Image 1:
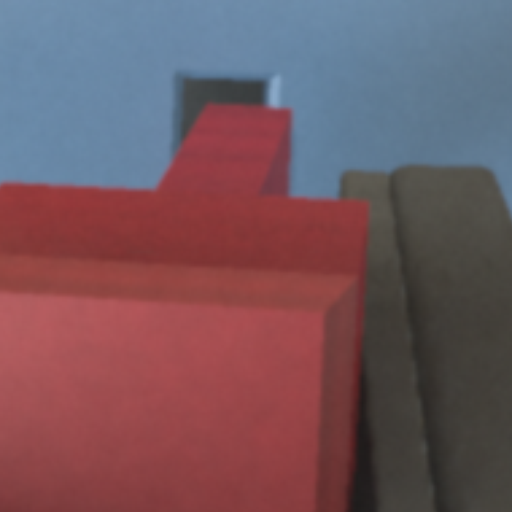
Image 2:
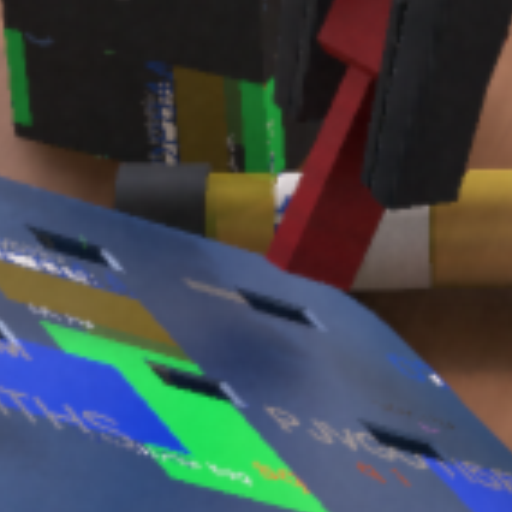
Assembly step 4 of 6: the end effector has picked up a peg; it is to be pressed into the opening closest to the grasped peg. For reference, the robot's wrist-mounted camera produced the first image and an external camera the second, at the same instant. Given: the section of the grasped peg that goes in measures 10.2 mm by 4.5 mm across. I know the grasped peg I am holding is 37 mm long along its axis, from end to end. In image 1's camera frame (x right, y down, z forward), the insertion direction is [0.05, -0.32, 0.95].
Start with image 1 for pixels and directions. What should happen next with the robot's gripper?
Tilt the peg's back end 8.3° right, pivoting on its tip. Move the peg 1.2 mm left. Then guide it straight in.
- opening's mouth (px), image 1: (222, 172)
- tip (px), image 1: (246, 199)
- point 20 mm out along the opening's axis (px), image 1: (234, 283)
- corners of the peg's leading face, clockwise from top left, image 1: (207, 104), (292, 107), (285, 292), (202, 287)
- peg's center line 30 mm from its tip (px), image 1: (163, 401)
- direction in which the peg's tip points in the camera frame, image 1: [0.19, -0.30, 0.93]
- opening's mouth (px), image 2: (280, 308)
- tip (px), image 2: (306, 274)
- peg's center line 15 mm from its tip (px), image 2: (358, 159)
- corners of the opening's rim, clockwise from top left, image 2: (237, 288), (305, 308), (324, 328), (256, 308)
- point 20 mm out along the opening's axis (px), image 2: (361, 164)
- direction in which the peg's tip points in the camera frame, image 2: [-0.38, 0.90, 0.20]
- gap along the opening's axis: 5.4 mm
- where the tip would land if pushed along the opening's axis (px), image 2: (285, 313)
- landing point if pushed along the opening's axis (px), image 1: (242, 173)
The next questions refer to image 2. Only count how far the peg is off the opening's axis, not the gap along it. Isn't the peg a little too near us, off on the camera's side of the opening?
Yes
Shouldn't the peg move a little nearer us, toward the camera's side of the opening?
No
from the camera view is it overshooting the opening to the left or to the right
to the right
